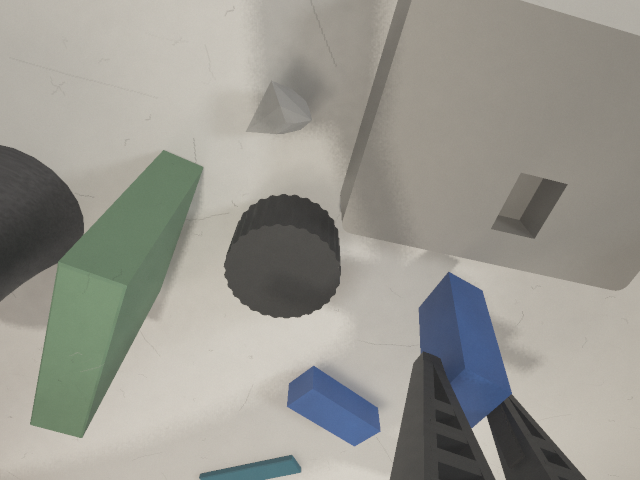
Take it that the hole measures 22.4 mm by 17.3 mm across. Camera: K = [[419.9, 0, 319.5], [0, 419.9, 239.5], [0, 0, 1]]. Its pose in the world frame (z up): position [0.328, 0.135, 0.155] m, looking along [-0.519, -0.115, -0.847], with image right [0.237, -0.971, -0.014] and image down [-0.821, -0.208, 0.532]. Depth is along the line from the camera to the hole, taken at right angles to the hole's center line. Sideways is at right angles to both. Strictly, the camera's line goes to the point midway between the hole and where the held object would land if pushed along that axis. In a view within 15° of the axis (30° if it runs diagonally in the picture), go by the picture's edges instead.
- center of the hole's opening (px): (528, 207)
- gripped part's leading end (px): (449, 299)
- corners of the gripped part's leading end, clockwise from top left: (448, 271), (482, 290), (450, 325), (418, 307)
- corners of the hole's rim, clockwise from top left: (520, 172), (567, 184), (534, 239), (490, 229)
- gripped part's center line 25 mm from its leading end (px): (456, 341)
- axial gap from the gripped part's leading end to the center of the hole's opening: 4.3 mm
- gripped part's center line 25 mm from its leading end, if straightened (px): (468, 347)
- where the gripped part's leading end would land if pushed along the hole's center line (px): (446, 292)
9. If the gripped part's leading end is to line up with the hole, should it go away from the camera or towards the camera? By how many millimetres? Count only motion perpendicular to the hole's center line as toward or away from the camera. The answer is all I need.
19.0 mm towards
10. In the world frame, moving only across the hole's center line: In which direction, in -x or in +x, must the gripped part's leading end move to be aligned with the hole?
+x
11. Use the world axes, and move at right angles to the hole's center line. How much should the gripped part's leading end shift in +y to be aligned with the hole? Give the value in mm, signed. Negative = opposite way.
-12.4
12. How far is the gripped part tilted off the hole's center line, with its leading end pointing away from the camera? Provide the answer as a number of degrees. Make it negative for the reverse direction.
+10
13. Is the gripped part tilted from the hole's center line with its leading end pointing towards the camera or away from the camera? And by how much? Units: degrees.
10 deg away
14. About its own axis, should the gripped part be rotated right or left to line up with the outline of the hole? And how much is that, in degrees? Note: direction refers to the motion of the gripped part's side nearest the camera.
13 deg left
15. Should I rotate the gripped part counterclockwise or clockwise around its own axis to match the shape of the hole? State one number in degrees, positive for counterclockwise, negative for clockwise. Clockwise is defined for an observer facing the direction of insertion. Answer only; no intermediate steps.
+13
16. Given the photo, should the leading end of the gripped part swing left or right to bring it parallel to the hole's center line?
left
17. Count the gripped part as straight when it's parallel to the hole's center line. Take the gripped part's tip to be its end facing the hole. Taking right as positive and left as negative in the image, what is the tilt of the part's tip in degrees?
5°
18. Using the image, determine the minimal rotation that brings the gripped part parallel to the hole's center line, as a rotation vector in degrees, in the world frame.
[11, -3, 0]
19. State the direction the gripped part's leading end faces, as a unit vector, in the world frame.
[-0.05, -0.18, -0.98]
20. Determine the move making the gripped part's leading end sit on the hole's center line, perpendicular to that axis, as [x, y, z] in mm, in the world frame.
[42.2, -12.4, 0.0]
